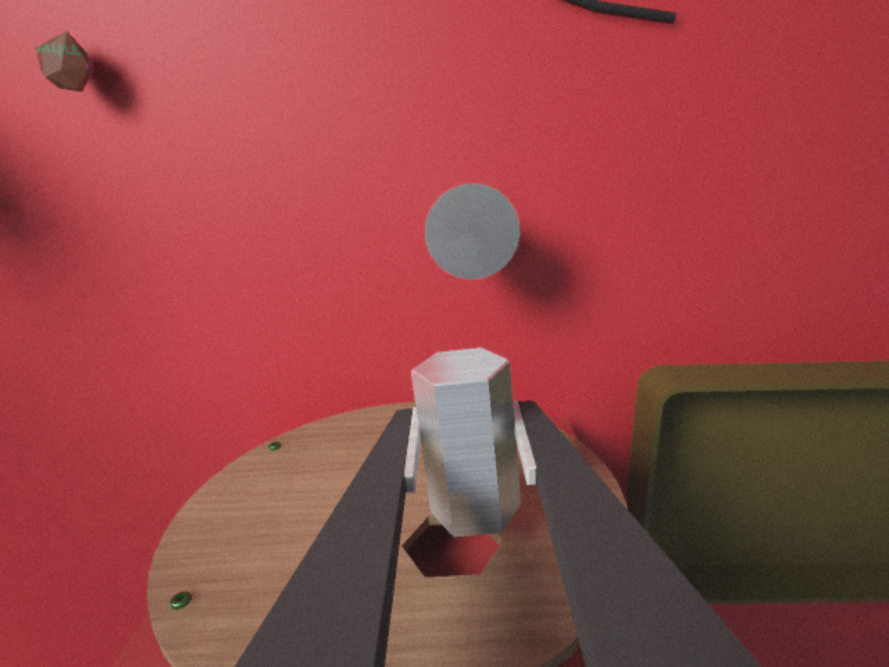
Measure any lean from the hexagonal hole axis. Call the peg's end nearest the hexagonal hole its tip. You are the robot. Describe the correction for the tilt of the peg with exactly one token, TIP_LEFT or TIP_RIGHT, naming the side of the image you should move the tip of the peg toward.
TIP_LEFT
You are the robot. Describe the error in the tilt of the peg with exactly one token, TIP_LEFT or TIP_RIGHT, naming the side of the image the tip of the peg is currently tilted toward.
TIP_RIGHT
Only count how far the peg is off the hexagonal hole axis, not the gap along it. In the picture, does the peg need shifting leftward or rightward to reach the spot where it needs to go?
It needs shifting leftward.
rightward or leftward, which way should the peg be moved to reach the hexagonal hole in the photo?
leftward
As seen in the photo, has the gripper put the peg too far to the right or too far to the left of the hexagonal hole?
It has put it too far to the right.
